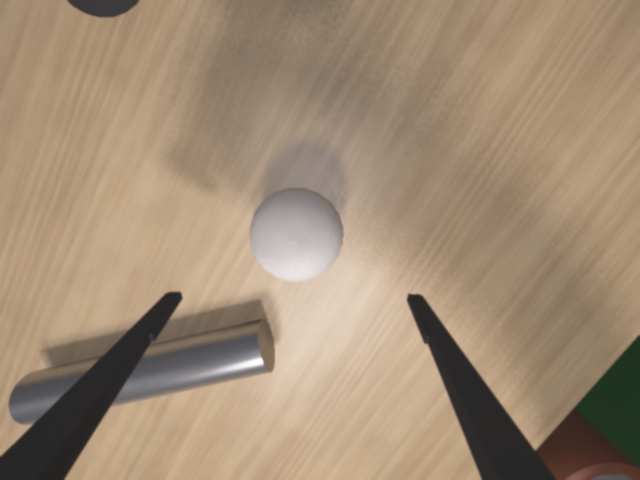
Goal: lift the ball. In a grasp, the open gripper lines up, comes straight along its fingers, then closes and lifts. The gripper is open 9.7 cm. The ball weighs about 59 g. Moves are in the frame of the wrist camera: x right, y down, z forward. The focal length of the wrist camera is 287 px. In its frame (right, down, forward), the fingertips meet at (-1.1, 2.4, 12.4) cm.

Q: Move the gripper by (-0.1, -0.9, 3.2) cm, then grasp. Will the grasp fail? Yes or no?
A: Yes

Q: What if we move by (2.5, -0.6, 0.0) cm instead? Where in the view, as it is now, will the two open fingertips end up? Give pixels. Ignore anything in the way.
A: (239, 281) and (464, 283)

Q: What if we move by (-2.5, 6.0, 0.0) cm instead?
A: (123, 433) and (348, 435)

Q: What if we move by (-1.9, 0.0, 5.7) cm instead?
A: (196, 277) and (350, 278)

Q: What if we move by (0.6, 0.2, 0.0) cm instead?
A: (197, 298) and (421, 300)

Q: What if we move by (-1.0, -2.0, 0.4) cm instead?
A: (164, 247) and (382, 249)

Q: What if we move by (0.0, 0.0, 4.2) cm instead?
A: (216, 280) and (385, 281)

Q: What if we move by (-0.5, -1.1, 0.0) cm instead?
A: (169, 267) and (394, 270)

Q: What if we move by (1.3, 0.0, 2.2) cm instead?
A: (228, 286) and (419, 288)
